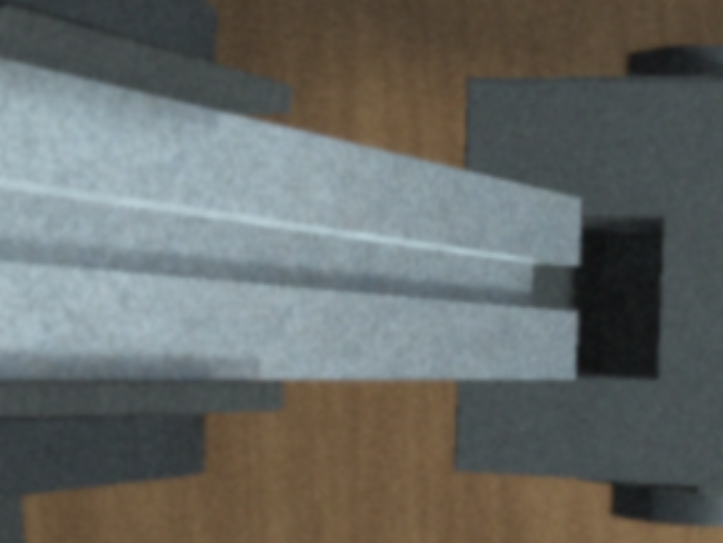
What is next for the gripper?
It's lined up and straight, so guide it straight in.

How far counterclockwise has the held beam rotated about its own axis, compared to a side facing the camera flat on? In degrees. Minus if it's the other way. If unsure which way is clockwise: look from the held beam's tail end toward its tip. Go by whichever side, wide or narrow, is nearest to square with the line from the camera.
4

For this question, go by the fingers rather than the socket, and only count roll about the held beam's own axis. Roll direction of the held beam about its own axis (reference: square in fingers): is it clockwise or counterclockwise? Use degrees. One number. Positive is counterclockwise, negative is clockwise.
0

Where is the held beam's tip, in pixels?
(496,286)

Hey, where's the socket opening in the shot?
(585,296)

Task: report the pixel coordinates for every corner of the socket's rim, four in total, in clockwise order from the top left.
(515,213), (664,216), (658,380), (509,374)

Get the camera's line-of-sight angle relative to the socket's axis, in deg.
26°

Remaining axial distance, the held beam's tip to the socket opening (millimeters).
17 mm

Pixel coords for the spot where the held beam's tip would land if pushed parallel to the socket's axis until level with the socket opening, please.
(585,296)

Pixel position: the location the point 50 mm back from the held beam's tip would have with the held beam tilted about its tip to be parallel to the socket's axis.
(40,236)
